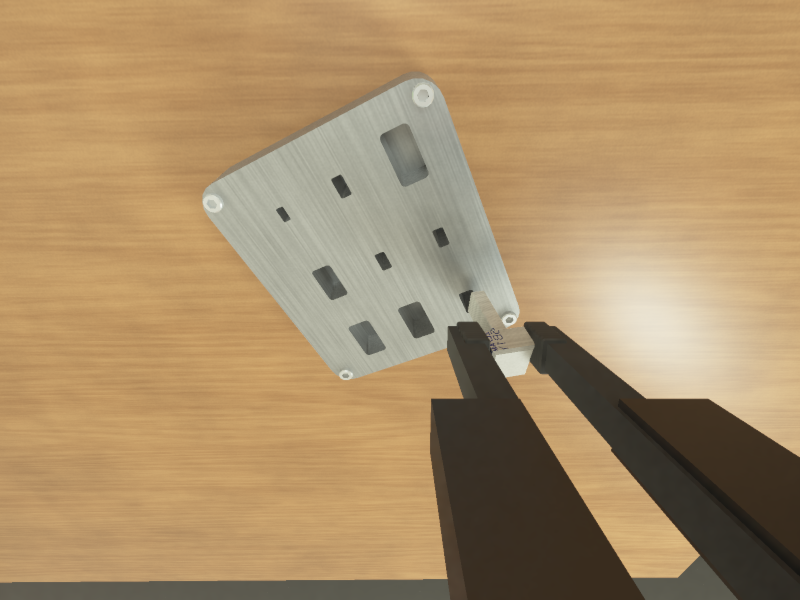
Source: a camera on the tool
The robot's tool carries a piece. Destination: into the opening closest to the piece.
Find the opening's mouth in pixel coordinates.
(469, 301)
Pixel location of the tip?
(476, 301)
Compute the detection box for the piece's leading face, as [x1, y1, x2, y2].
[467, 290, 484, 312]
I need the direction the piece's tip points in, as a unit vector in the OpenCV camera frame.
[-0.20, -0.64, 0.74]
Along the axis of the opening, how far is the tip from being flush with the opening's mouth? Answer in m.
0.0046 m
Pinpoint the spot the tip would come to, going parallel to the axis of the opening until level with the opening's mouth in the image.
(474, 295)
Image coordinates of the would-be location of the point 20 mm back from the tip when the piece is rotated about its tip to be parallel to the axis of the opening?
(485, 334)
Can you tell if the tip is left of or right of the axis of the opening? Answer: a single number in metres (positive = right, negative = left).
0.0025
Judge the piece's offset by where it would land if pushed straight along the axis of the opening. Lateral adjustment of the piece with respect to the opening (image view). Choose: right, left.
Left
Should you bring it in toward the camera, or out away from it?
Out away from it
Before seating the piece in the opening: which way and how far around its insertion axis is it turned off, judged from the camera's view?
clockwise 25°
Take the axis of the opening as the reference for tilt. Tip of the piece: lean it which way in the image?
Right
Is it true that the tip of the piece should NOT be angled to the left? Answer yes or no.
yes
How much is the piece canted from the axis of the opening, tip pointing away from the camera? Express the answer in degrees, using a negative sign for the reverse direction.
-9
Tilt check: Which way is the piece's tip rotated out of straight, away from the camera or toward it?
The tip is rotated 9° toward the camera.
